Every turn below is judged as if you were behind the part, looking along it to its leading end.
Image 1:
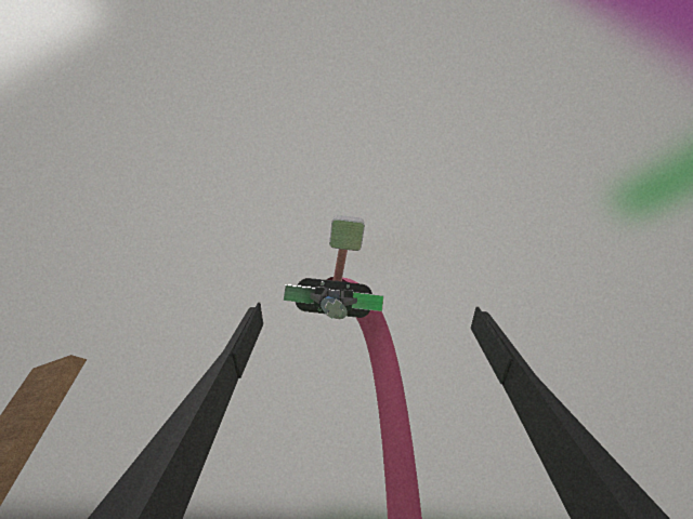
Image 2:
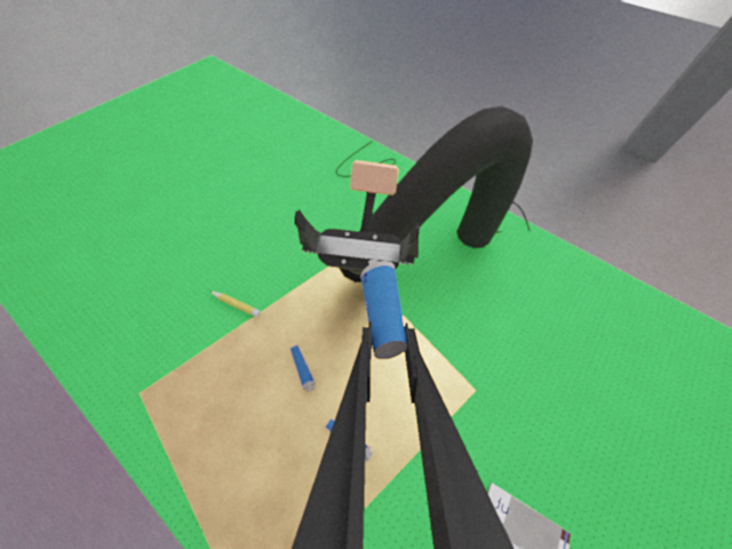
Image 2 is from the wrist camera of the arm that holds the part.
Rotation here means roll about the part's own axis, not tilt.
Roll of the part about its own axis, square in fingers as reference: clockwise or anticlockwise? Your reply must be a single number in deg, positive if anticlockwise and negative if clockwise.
25
